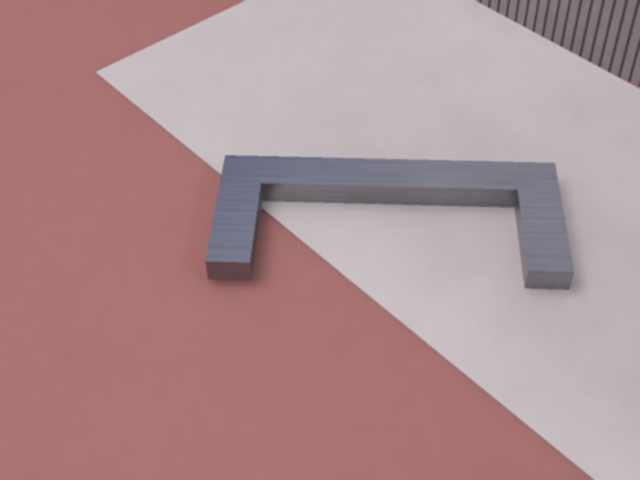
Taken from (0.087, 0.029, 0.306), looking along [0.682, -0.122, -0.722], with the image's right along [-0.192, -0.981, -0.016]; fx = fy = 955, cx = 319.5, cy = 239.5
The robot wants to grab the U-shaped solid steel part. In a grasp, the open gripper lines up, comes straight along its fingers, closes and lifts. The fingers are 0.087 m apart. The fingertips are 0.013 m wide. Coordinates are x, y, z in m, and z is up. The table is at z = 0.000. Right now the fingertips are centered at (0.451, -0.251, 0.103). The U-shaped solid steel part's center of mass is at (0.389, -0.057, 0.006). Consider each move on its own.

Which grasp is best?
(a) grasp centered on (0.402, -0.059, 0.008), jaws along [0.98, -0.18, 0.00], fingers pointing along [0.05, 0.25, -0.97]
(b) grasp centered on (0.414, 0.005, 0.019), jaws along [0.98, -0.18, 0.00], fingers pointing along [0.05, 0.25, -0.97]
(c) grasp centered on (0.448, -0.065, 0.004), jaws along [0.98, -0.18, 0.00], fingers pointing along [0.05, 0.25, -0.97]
(a)
